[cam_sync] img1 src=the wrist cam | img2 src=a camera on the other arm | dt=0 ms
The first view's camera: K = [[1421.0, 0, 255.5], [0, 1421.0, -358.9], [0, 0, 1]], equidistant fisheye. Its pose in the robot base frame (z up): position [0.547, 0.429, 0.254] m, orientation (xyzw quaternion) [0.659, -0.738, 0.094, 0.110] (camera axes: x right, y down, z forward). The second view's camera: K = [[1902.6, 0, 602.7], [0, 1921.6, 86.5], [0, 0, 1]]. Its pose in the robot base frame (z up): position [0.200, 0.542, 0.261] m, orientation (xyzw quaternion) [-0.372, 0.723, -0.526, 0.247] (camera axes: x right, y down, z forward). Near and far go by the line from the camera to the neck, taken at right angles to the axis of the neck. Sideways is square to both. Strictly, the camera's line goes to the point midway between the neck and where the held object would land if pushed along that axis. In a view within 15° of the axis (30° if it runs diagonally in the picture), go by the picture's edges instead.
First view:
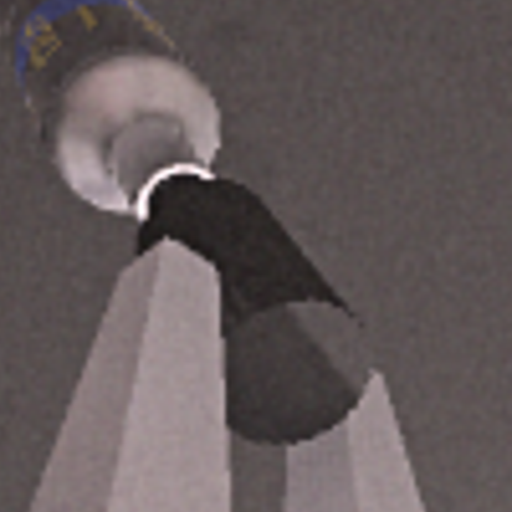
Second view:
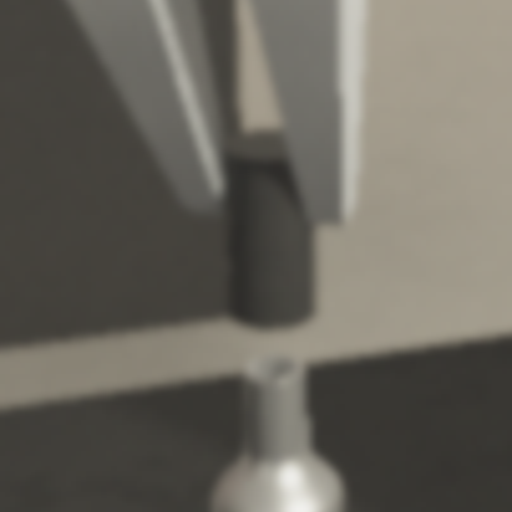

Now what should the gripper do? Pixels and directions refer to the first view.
It's lined up and straight, so guide it straight on.
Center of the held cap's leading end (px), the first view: (204, 241)
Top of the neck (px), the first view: (180, 205)
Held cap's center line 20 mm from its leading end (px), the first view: (256, 320)
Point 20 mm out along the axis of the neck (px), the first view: (226, 276)
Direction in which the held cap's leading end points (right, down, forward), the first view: [-0.29, -0.01, 0.96]
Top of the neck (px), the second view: (274, 367)
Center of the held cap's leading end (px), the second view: (273, 312)
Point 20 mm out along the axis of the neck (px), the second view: (272, 263)
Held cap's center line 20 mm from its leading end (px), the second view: (270, 206)
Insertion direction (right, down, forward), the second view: [-0.03, 0.95, 0.32]
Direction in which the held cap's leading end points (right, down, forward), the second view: [-0.03, 0.95, 0.32]
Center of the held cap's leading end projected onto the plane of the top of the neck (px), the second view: (274, 367)
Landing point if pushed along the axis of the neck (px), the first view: (181, 205)
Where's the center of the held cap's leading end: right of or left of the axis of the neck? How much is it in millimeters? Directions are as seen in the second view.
0 mm
